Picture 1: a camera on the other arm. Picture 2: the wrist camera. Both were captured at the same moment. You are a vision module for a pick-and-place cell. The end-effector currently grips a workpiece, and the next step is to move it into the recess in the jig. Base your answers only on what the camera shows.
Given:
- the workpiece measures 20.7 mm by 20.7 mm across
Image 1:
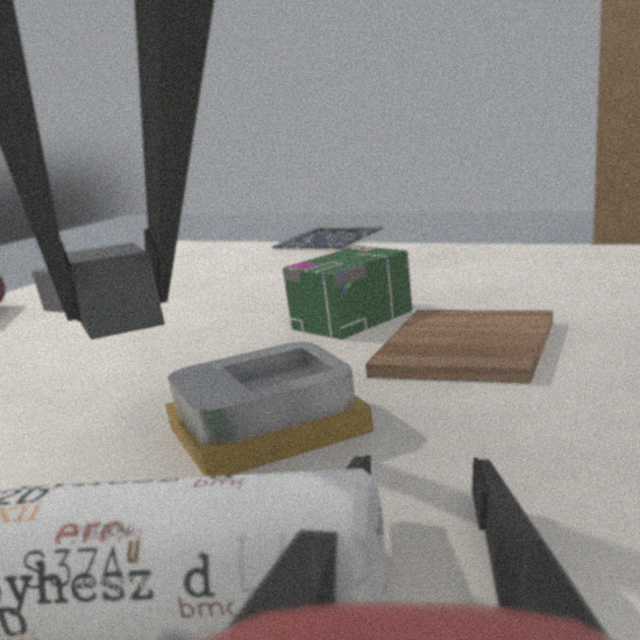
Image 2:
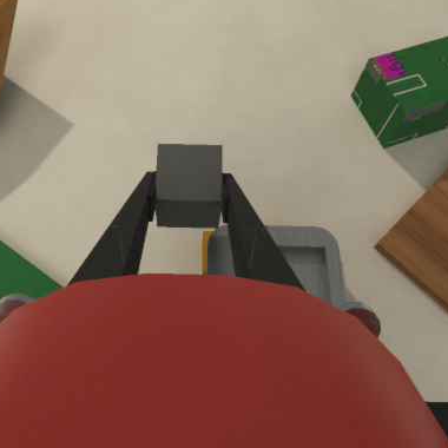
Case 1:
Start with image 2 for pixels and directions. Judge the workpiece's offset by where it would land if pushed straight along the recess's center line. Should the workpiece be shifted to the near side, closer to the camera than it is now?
Yes
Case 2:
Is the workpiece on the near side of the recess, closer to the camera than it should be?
No
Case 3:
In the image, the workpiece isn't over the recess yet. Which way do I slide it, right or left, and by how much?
Right, 42.4 mm
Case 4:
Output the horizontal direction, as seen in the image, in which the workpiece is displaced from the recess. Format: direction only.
left
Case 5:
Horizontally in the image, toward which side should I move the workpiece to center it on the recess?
The right.
